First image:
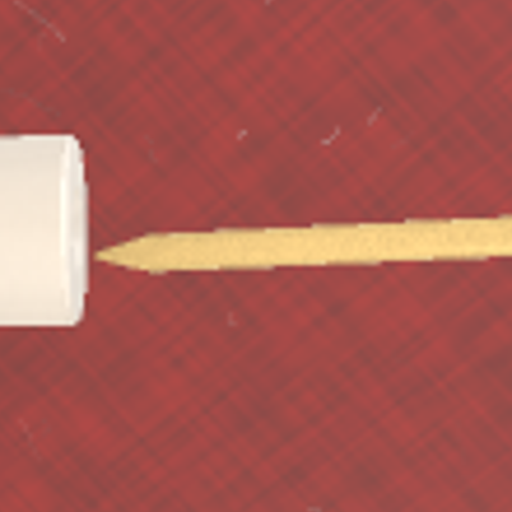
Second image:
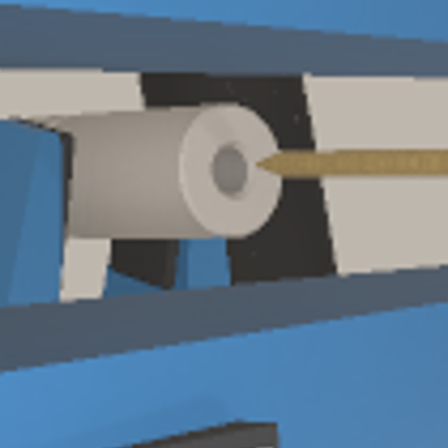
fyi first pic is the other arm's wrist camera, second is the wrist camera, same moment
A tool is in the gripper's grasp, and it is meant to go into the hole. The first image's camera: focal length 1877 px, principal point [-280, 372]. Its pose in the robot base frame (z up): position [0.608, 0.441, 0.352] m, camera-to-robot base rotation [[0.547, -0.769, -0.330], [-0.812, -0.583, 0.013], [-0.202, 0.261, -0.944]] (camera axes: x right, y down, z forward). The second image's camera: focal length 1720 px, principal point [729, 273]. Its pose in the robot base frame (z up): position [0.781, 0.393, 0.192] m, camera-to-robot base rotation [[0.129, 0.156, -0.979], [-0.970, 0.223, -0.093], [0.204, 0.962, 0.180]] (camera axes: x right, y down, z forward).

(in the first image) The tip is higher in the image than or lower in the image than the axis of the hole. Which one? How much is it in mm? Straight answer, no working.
Lower, 2.1 mm
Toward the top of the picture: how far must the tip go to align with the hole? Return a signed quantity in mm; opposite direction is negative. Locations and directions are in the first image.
2.1
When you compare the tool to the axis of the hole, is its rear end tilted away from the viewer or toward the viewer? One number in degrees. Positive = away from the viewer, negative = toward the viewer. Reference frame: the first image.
-1
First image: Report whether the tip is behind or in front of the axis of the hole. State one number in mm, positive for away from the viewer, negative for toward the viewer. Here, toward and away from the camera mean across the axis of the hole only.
0.6
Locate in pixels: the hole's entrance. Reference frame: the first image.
[77, 229]
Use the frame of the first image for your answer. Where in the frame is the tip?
[95, 255]
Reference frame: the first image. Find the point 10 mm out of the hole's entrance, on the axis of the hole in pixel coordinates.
[208, 226]
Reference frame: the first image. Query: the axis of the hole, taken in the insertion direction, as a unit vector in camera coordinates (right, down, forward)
[-0.96, 0.01, 0.29]
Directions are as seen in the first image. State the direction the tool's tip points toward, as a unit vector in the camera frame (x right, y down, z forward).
[-0.95, 0.03, 0.32]
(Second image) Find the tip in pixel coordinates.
[256, 164]
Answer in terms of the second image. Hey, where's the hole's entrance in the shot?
[234, 170]
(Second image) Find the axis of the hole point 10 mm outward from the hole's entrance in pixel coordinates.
[298, 168]
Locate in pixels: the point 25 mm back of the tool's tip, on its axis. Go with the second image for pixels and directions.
[421, 162]
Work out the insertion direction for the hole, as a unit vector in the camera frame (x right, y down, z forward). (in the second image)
[-0.85, 0.00, 0.53]
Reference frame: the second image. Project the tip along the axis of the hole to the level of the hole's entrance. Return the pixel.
[248, 164]
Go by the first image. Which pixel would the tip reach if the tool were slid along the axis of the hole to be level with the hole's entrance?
[78, 256]
